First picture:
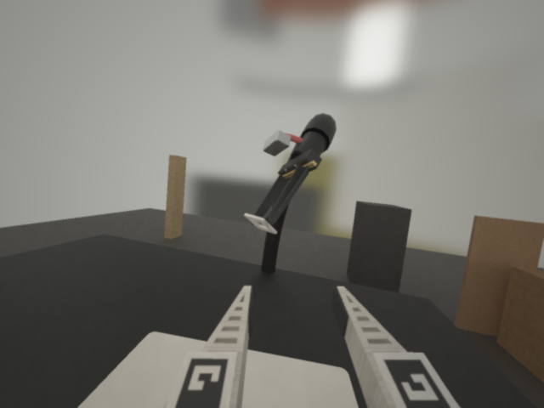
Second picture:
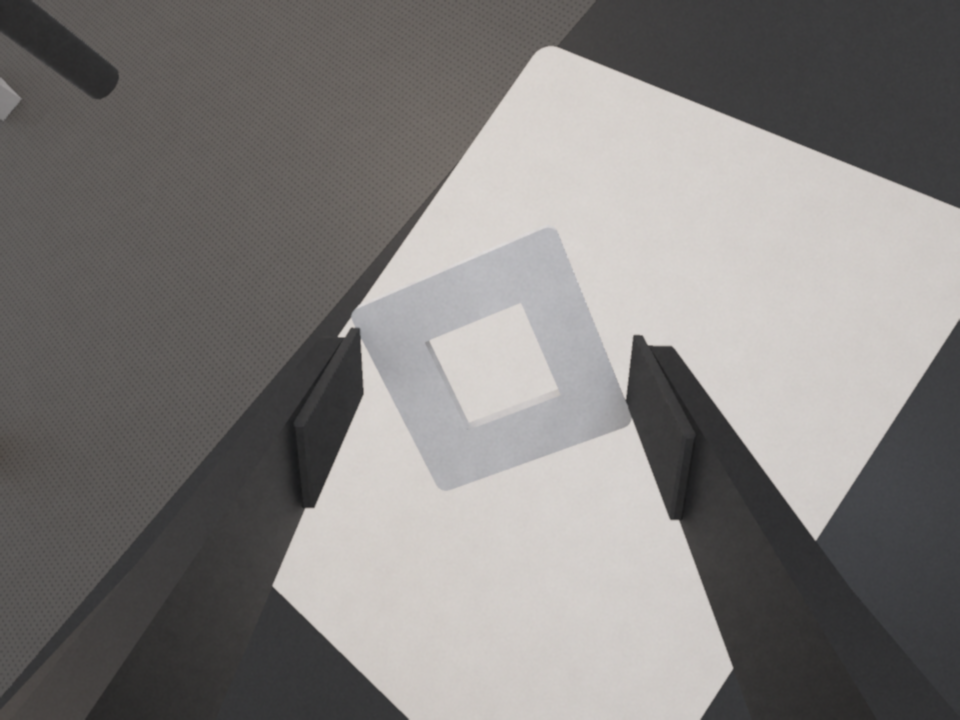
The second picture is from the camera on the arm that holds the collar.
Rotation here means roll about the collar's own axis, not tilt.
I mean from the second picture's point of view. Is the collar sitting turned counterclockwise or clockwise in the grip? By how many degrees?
25° counterclockwise

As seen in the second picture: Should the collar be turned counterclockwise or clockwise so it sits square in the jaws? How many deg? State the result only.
25° clockwise

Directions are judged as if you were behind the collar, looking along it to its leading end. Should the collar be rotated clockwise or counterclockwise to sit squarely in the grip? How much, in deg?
25° clockwise
